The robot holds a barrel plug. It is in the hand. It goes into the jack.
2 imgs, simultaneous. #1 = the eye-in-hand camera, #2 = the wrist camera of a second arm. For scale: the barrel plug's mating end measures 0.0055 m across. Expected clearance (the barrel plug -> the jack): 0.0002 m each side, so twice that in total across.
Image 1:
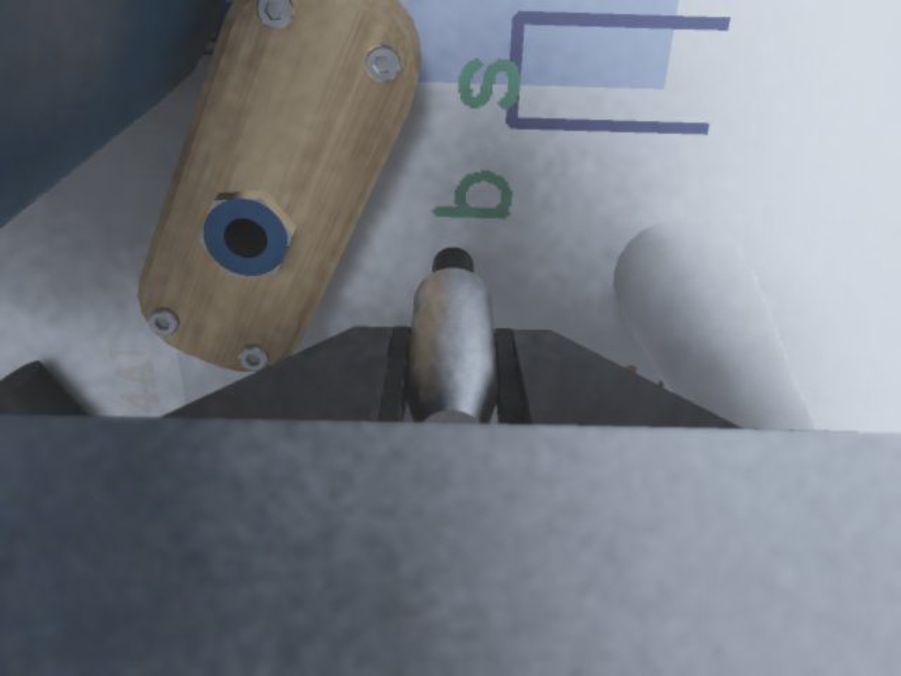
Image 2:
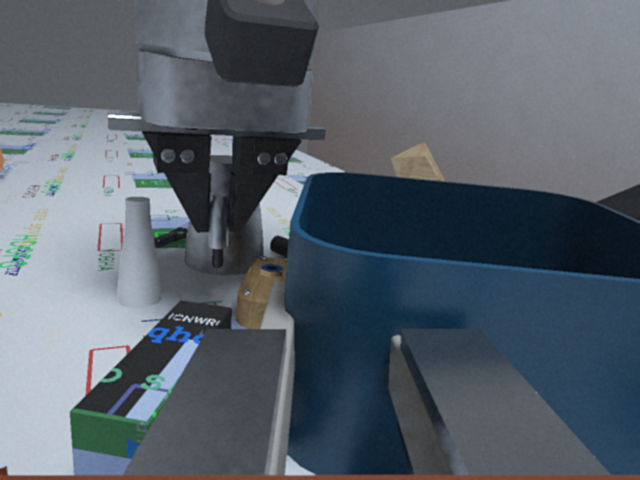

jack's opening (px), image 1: (245, 238)
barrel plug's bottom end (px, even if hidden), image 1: (453, 262)
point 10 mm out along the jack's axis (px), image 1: (226, 271)
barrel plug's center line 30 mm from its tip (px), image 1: (451, 394)
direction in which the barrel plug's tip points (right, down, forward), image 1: [0.01, -0.51, 0.86]
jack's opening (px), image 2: (272, 267)
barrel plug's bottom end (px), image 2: (217, 266)
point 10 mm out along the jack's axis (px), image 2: (273, 249)
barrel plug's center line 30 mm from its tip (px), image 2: (219, 208)
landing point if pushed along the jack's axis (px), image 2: (217, 269)
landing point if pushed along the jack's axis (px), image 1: (453, 257)
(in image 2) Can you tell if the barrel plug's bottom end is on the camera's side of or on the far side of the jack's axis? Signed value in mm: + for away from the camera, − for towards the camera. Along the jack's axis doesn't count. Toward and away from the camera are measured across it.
-5.2
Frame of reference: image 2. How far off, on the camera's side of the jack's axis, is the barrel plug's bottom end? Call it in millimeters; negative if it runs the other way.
5.2
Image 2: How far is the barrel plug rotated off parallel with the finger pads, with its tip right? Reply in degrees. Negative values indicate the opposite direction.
0
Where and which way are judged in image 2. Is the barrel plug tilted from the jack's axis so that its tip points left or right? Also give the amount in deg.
0°
